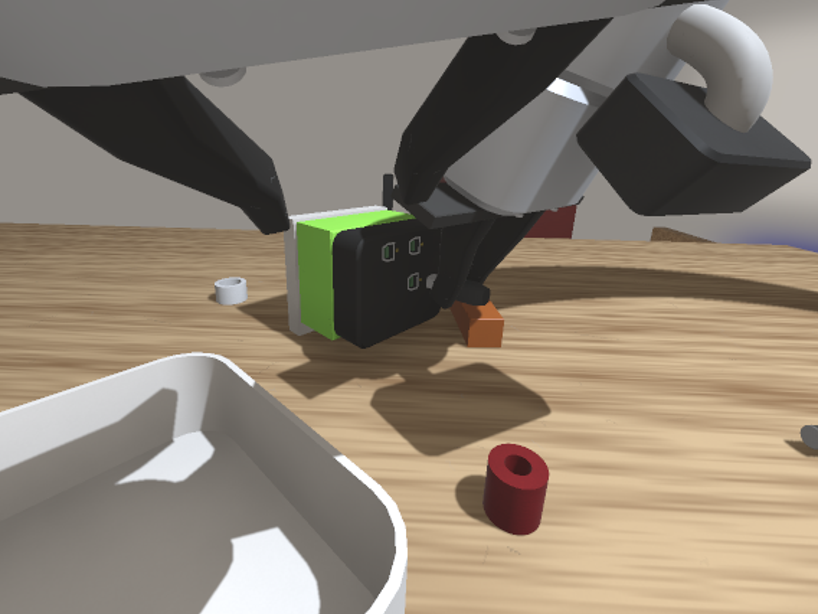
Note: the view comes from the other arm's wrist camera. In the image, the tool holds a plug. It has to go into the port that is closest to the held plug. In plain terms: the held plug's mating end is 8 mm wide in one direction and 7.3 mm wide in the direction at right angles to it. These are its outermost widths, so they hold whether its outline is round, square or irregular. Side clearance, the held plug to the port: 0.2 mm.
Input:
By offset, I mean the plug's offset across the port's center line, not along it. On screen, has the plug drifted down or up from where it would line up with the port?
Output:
Up
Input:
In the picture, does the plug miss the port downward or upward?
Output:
It misses upward in the picture.
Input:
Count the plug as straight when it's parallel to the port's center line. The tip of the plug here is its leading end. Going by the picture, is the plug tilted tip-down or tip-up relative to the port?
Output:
tip-down
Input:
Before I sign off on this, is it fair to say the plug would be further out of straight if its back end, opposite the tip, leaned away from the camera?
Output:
Yes
